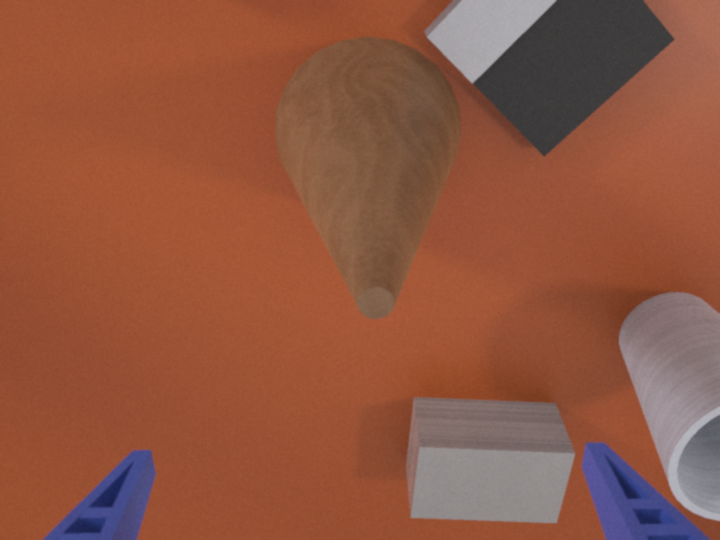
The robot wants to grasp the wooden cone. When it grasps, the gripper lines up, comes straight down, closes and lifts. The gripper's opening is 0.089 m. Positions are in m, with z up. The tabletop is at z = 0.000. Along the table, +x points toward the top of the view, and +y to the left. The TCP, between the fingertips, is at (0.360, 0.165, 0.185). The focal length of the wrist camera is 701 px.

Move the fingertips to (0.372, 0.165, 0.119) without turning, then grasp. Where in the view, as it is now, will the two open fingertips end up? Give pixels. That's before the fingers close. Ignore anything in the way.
(207, 264) and (524, 258)

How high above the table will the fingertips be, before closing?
0.119 m

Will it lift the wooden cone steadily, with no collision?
Yes

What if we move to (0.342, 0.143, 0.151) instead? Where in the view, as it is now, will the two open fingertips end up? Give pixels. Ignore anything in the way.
(281, 422) and (621, 416)

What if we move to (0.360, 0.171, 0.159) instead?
(153, 385) and (525, 379)

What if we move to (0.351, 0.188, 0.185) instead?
(51, 493) and (469, 486)
